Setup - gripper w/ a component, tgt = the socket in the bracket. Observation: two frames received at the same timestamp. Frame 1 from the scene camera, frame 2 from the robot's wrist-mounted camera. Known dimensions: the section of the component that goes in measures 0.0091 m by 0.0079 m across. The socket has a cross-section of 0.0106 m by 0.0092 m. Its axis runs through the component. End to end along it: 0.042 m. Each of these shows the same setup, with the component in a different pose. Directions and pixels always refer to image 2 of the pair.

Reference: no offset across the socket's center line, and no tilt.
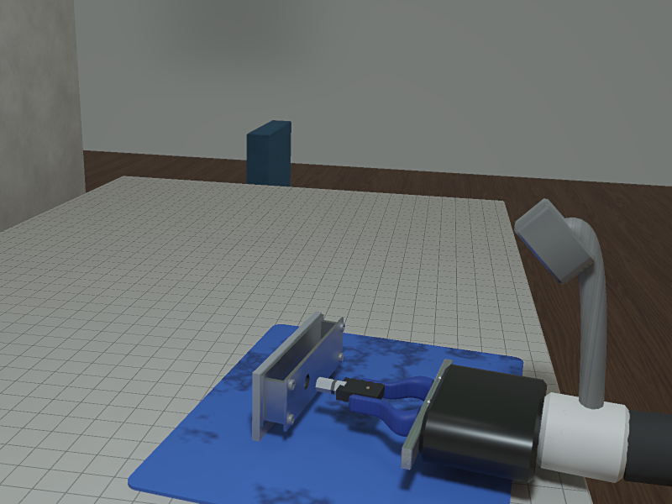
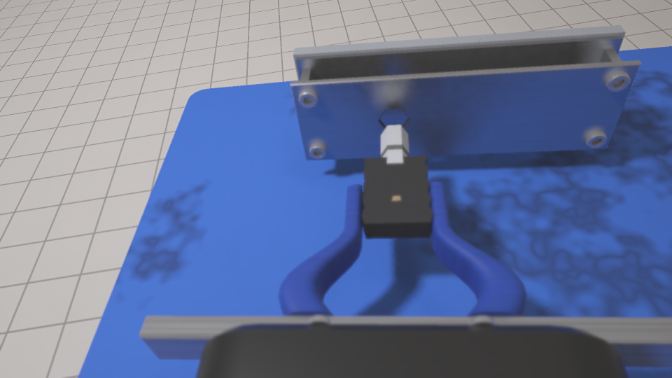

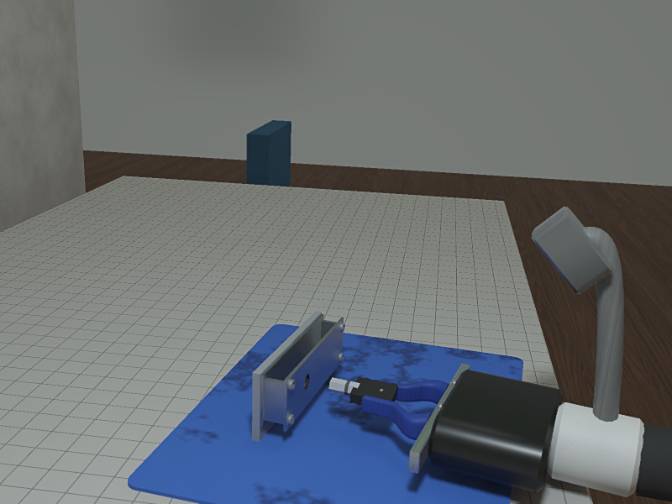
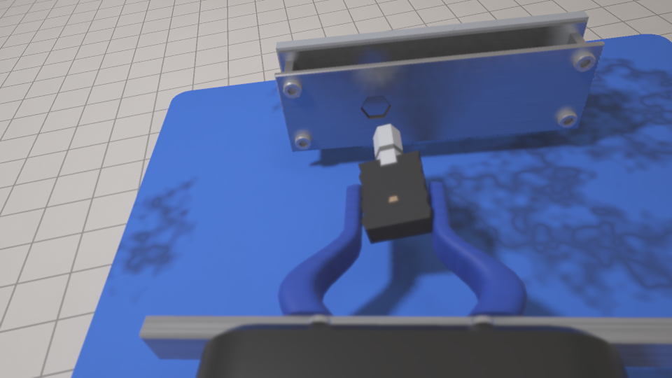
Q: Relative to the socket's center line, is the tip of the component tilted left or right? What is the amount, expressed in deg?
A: 1 deg left
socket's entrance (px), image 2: [375, 107]
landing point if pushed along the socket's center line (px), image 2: [383, 107]

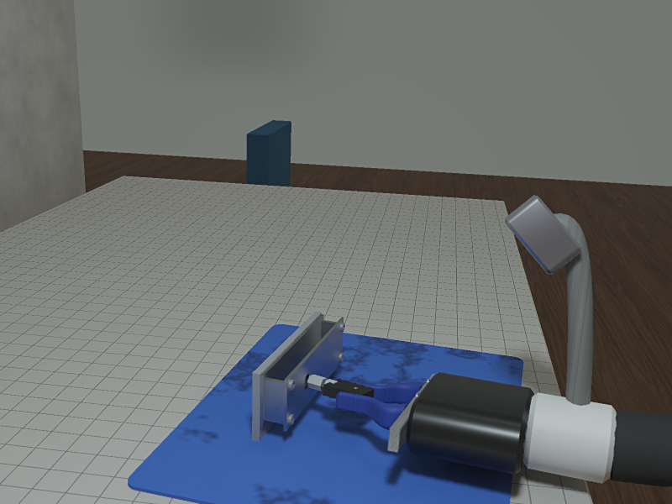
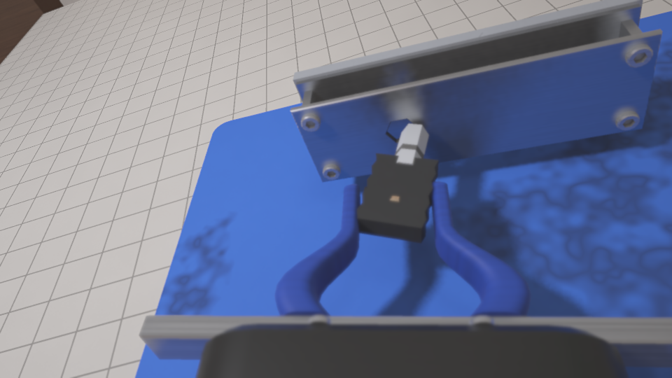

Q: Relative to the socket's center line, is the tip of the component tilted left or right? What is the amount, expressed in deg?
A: 13 deg right
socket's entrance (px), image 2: [401, 131]
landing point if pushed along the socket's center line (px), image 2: [415, 130]

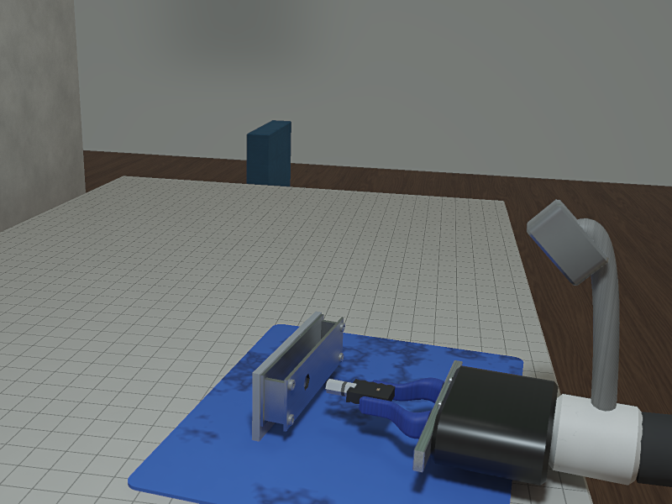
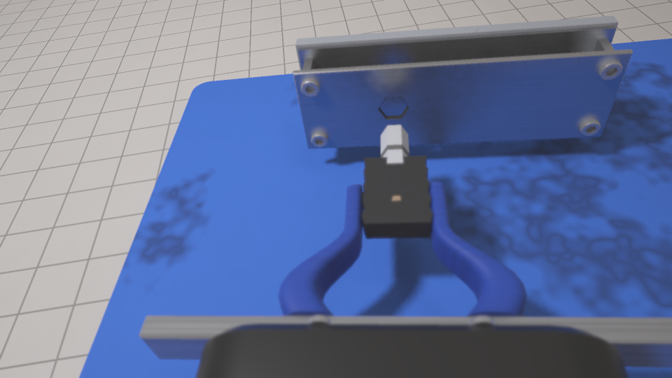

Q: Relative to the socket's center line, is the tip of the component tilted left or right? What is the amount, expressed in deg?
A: 0 deg
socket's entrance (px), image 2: [393, 108]
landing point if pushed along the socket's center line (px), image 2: [393, 108]

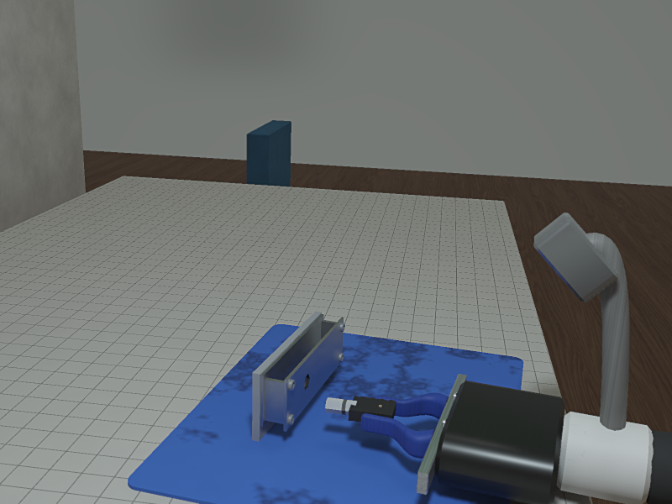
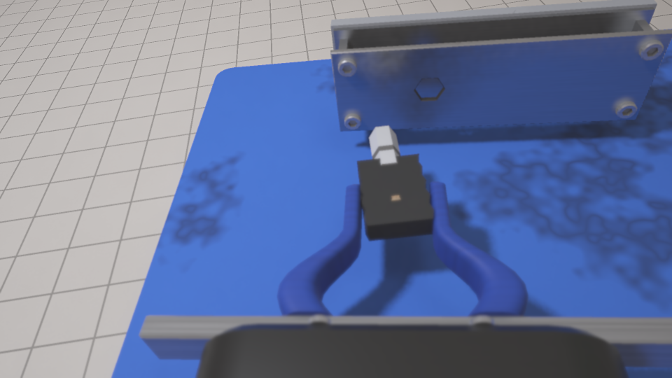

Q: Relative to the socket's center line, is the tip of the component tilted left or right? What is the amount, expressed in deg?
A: 7 deg left
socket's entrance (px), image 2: [429, 89]
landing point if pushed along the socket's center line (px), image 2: [382, 101]

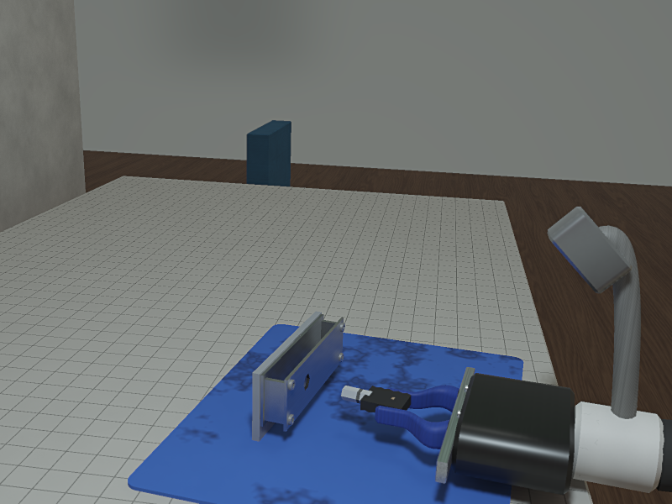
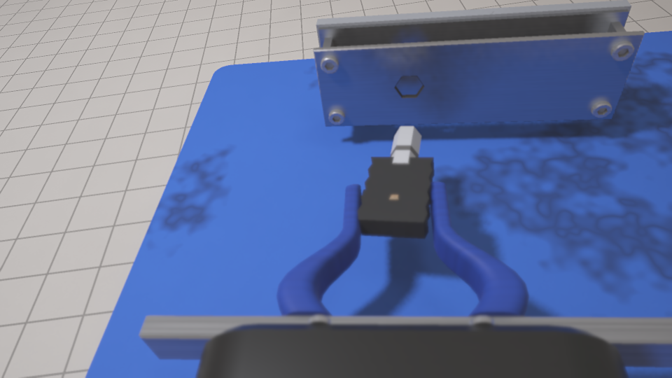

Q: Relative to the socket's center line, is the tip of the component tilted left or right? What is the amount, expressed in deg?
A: 7 deg right
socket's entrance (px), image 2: [409, 87]
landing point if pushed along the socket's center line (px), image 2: [407, 92]
